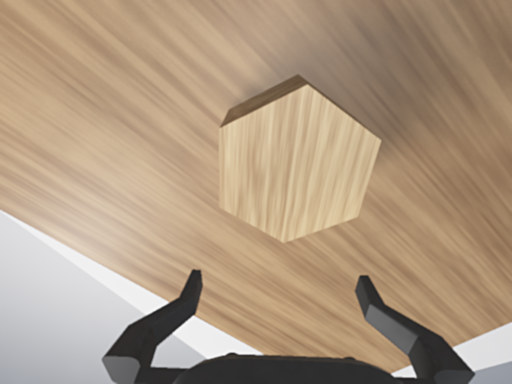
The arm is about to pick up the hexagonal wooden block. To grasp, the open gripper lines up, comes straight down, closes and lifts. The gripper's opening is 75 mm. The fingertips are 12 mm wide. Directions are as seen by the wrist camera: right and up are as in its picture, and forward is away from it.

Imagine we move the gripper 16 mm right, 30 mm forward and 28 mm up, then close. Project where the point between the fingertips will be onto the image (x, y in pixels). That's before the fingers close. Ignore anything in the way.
(300, 216)

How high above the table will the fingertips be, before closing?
19 mm

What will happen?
It slips out as the fingers close.

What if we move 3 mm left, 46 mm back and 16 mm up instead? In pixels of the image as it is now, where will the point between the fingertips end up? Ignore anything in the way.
(283, 277)

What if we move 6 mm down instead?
(279, 294)

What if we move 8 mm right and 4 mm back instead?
(297, 284)

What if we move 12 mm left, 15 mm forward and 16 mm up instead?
(254, 242)

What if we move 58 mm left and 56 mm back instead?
(89, 347)

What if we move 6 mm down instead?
(279, 293)

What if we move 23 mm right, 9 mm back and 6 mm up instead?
(331, 273)

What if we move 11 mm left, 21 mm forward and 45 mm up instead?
(255, 189)
